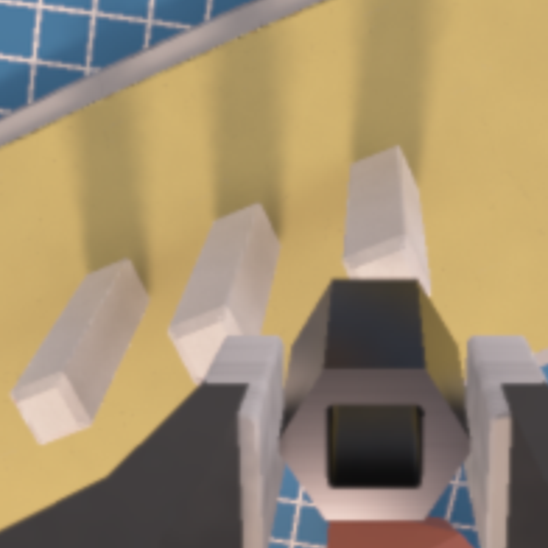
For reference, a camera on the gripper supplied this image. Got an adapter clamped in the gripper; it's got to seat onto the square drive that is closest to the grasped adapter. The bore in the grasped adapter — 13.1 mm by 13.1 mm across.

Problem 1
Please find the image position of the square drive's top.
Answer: [387, 280]
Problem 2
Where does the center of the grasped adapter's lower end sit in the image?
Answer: [374, 345]
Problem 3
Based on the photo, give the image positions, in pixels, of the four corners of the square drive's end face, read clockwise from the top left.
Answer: [348, 266], [403, 244], [425, 295], [371, 316]
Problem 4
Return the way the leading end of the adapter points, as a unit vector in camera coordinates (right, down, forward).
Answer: [0.01, -0.35, 0.94]
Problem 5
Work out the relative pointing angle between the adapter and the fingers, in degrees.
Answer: 9.1
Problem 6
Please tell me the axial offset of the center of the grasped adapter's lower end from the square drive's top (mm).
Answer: 23
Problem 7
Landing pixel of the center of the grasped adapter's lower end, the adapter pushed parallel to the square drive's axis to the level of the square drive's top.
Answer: [374, 292]
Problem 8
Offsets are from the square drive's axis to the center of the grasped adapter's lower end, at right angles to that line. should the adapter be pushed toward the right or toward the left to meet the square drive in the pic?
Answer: toward the right
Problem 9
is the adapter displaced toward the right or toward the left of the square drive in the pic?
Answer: toward the left
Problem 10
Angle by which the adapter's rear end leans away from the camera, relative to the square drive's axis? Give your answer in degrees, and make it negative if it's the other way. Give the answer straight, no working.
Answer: 0.0
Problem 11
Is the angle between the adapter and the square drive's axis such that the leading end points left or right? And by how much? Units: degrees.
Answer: 0.0 degrees
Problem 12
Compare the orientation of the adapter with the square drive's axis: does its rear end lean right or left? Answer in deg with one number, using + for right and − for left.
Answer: 0.0
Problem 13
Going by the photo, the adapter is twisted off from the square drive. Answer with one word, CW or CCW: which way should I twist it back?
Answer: CCW
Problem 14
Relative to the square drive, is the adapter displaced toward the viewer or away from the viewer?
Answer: Away from the viewer
